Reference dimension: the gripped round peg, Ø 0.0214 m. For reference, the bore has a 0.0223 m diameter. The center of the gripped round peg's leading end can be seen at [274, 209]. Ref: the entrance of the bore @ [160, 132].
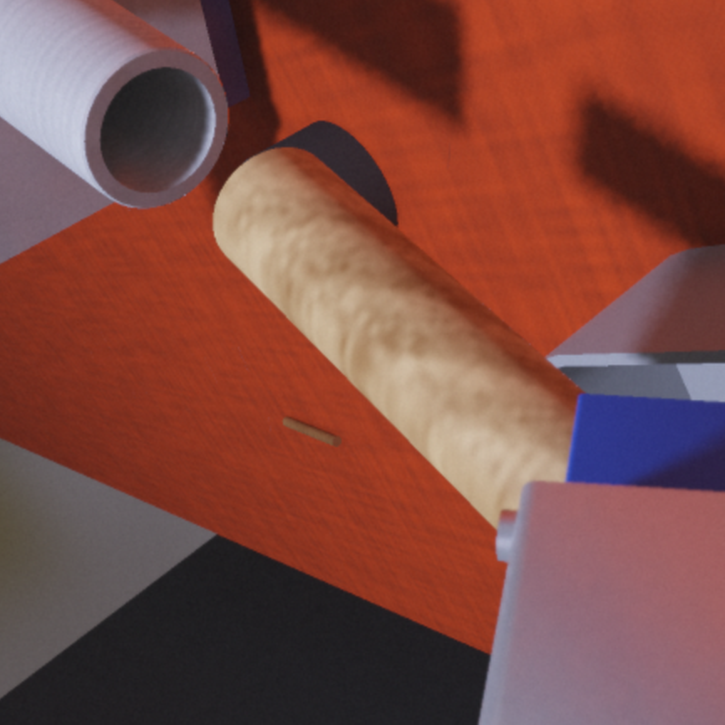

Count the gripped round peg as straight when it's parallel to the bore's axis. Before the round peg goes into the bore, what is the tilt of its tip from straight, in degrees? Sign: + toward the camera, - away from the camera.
-5°
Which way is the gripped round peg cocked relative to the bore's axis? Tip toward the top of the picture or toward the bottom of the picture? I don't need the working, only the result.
up
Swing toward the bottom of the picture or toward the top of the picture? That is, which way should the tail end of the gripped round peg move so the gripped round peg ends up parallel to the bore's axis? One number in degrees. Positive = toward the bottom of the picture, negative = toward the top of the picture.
-6
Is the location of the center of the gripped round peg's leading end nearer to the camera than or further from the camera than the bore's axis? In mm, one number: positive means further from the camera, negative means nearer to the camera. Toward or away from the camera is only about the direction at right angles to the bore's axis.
-1
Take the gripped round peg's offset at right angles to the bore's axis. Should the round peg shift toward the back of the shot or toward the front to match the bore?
Toward the back
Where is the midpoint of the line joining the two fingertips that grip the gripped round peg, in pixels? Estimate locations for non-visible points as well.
[655, 522]
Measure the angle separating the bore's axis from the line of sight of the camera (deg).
42°
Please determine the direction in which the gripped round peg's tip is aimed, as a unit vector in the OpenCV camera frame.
[-0.66, -0.62, 0.42]
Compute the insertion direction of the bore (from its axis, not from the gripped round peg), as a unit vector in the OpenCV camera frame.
[-0.76, -0.55, 0.34]
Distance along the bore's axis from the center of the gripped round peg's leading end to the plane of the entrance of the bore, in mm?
31 mm
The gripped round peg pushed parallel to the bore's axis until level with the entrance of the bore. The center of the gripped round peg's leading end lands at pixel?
[156, 127]
